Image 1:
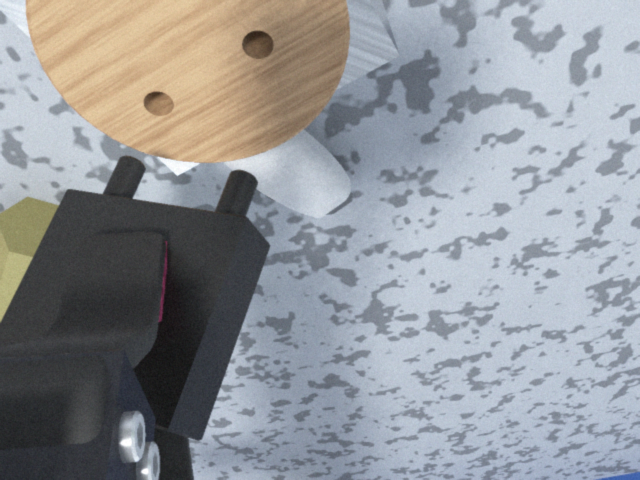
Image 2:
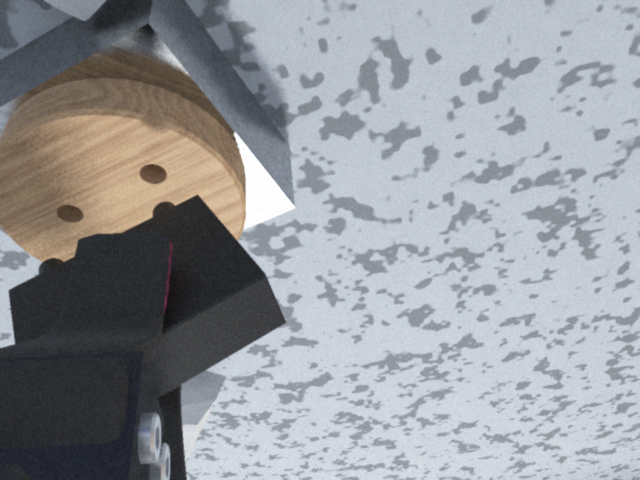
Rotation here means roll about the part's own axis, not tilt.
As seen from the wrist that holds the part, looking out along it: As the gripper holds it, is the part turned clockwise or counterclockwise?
Counterclockwise
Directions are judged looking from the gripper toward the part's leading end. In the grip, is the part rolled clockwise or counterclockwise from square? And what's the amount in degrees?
11° counterclockwise
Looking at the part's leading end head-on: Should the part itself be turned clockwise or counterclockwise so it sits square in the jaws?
Counterclockwise
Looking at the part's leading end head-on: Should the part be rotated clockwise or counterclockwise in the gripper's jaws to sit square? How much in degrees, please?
11° counterclockwise
